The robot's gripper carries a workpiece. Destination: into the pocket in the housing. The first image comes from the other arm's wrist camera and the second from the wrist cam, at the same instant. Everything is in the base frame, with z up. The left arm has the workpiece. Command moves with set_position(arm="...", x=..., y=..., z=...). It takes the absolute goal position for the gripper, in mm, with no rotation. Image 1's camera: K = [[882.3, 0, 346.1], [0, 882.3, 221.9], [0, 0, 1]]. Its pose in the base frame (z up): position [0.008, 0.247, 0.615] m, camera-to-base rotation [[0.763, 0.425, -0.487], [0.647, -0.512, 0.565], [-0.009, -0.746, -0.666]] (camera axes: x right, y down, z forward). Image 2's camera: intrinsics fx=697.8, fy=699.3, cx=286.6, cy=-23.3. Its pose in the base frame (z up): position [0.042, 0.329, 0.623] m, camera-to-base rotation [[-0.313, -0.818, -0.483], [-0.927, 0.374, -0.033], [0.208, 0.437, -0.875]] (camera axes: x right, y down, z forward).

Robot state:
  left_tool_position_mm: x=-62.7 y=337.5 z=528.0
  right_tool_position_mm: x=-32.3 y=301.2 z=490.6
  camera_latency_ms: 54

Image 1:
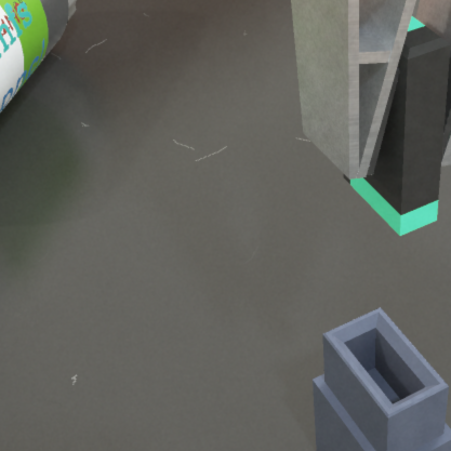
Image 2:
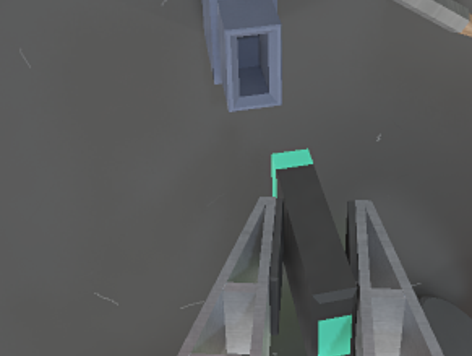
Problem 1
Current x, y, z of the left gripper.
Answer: x=-62.7 y=337.5 z=528.0
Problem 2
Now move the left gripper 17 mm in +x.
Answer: set_position(arm="left", x=-45.7, y=337.5, z=528.0)
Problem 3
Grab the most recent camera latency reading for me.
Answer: 54 ms
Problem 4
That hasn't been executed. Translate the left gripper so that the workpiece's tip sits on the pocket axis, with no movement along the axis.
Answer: set_position(arm="left", x=-62.7, y=337.5, z=528.0)
